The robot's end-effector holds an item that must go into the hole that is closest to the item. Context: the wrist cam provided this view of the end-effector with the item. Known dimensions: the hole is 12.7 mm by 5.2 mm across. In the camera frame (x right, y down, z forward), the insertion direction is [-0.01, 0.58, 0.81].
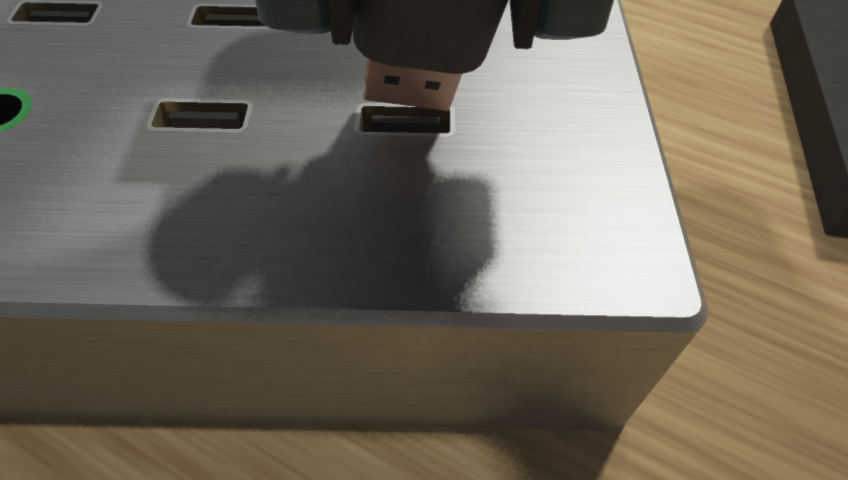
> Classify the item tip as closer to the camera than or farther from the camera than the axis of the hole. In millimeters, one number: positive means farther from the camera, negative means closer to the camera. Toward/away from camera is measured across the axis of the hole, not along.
2.0
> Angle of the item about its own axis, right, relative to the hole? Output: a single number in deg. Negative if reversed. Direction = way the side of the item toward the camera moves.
0
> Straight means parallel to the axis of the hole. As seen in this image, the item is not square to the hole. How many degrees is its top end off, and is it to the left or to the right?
8 degrees, to the right
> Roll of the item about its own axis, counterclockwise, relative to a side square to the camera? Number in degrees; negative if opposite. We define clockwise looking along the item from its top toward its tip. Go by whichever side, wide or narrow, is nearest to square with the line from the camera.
8
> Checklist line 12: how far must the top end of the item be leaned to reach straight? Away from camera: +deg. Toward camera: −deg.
16°
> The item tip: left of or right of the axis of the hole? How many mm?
0.3 mm right
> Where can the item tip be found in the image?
(407, 92)
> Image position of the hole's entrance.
(405, 119)
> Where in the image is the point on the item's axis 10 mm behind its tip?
(418, 47)
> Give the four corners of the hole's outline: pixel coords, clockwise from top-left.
(361, 106), (450, 107), (450, 133), (358, 131)
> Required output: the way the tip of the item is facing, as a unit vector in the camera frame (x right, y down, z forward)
[-0.15, 0.34, 0.93]
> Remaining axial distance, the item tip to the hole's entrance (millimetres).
3.2 mm
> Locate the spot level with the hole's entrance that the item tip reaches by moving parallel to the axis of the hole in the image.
(407, 110)
